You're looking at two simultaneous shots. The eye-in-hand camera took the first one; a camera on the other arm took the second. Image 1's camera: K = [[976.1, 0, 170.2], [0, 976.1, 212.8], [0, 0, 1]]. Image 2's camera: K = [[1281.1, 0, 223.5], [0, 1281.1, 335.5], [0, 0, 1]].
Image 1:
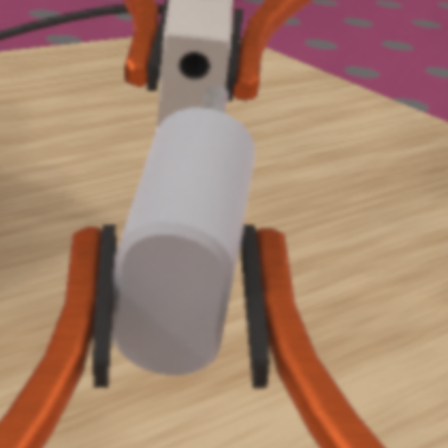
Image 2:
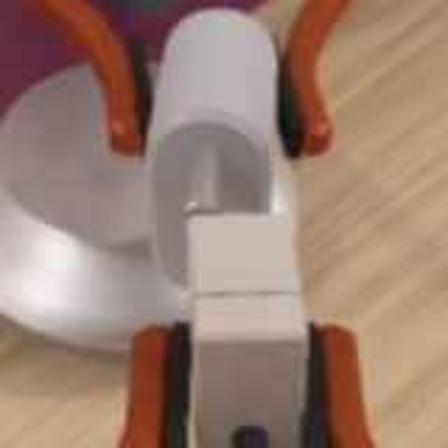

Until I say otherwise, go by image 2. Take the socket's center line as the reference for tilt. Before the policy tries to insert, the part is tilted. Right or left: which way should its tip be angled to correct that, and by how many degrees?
Right, 6 degrees

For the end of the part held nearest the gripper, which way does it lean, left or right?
right

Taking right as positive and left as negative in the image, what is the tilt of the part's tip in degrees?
-6°

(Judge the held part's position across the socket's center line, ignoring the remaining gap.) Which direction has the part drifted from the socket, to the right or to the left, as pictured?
It has drifted to the left.

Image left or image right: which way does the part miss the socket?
Image left

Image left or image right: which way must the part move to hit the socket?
Image right
